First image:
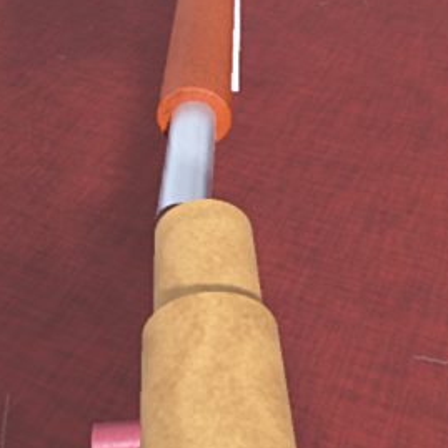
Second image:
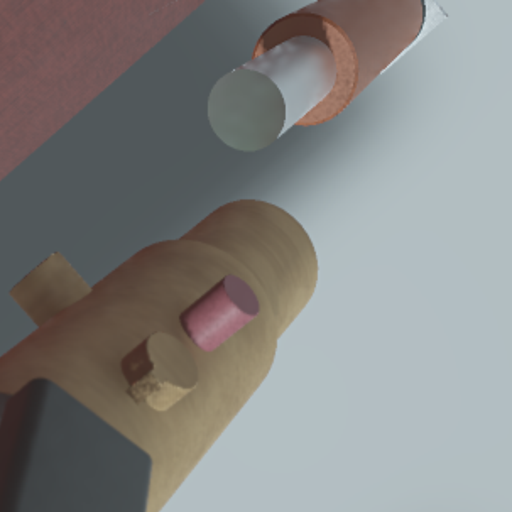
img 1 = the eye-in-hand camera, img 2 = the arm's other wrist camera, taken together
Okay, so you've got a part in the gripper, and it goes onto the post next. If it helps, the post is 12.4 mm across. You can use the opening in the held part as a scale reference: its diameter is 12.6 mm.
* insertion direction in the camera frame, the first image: [-0.01, -0.62, 0.78]
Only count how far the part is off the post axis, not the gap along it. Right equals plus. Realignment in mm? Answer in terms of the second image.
-7 mm
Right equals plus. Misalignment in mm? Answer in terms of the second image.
7 mm
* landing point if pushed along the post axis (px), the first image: (208, 164)
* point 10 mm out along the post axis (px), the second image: (229, 122)
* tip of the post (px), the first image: (182, 223)
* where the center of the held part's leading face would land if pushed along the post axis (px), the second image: (289, 222)
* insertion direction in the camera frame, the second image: [0.22, -0.39, 0.89]
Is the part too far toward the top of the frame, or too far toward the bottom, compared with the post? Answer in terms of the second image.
Too far toward the bottom
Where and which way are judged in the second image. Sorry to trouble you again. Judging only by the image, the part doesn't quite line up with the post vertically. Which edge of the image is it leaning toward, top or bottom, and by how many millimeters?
Bottom, 17 mm
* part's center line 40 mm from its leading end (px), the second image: (140, 376)
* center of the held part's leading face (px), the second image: (255, 263)
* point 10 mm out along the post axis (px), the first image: (179, 253)
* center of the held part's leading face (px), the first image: (203, 234)
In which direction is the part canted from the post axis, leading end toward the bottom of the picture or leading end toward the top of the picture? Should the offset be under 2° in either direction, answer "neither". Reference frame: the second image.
up
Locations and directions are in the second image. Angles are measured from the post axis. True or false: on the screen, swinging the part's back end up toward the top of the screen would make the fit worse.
False
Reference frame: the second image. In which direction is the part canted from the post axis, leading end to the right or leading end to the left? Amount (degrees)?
right, 5.1°
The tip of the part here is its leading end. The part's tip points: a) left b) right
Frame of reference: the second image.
b
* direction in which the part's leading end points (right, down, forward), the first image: [-0.11, -0.64, 0.76]
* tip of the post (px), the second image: (246, 110)
